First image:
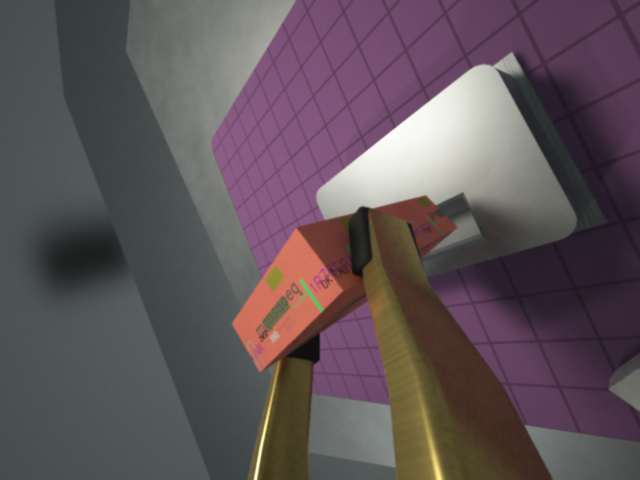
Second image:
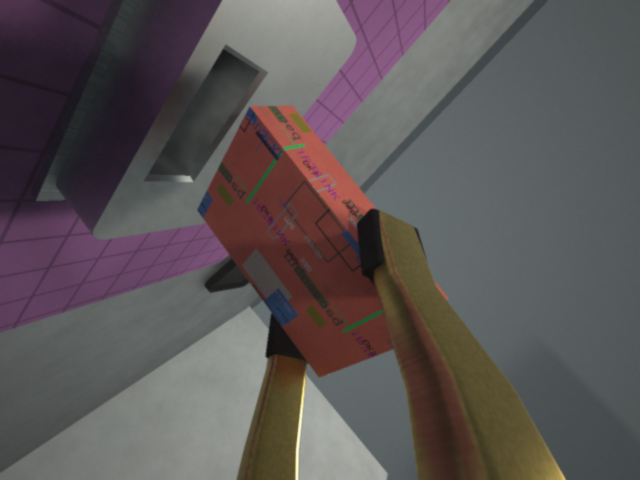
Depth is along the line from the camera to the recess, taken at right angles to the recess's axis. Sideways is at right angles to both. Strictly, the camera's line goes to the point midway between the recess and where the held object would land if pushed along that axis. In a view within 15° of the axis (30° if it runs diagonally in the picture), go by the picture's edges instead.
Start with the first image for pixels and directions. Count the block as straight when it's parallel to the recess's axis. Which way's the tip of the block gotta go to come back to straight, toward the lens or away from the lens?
Toward
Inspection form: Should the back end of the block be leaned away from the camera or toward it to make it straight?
The back end should be leaned 5° away from the camera.
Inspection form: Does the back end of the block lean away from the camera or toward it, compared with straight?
The back end leans 5° toward the camera.
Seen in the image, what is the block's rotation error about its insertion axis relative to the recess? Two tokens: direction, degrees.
anticlockwise 18
